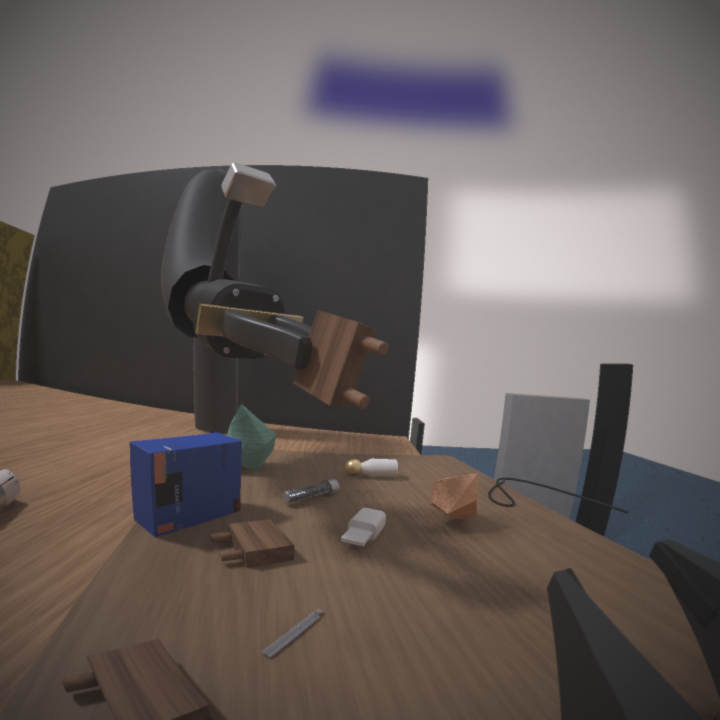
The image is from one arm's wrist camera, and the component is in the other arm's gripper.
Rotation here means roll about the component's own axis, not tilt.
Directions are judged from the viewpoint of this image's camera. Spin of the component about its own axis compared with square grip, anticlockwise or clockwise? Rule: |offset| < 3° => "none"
Clockwise
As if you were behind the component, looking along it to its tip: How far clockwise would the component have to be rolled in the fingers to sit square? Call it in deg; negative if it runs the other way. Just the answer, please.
9
